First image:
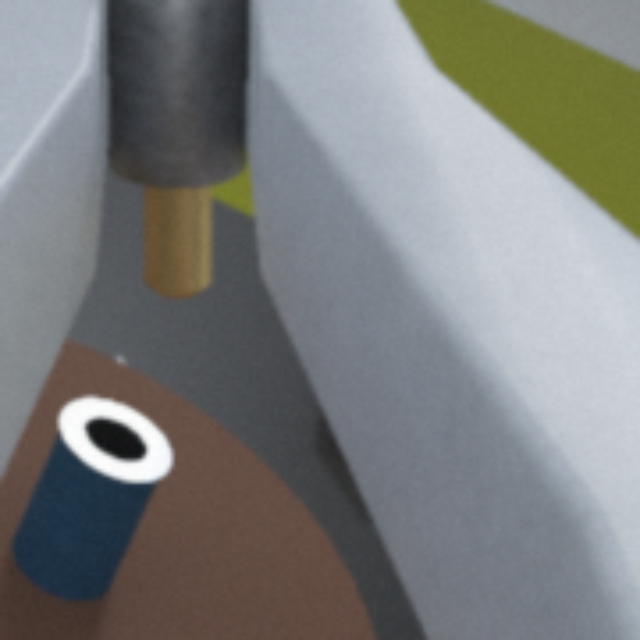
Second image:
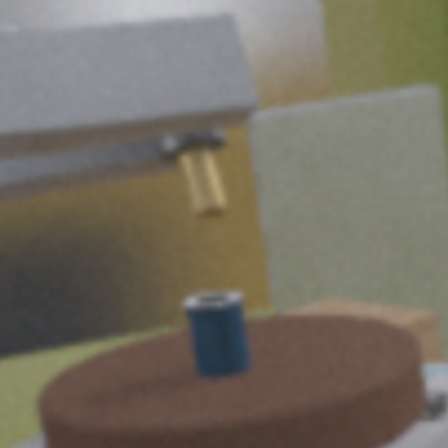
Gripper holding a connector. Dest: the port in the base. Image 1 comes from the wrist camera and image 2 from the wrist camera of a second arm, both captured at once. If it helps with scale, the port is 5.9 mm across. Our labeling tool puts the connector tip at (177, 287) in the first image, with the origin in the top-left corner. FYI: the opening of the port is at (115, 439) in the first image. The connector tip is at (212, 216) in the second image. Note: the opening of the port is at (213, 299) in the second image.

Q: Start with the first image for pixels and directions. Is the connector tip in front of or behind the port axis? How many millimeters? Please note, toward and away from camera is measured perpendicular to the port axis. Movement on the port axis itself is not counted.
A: Behind, 2.0 mm

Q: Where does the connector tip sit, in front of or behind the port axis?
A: Behind

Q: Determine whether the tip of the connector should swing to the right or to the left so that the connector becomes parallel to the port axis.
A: Left

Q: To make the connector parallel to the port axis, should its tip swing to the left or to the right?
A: Left
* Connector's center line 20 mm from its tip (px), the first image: (177, 52)
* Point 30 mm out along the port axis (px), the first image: (256, 120)
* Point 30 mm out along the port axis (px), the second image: (183, 113)
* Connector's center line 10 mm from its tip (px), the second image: (194, 156)
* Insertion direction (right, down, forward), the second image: [0.12, 0.94, 0.31]
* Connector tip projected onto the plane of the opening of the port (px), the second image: (224, 296)
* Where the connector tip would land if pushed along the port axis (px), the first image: (117, 425)

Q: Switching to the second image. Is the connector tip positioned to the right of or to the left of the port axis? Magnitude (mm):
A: Right, 1.9 mm

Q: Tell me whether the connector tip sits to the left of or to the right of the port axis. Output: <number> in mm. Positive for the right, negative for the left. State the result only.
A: 1.9

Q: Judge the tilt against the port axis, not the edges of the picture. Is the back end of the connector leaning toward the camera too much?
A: No

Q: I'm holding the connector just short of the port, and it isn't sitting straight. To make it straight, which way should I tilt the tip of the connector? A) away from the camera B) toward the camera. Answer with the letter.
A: A
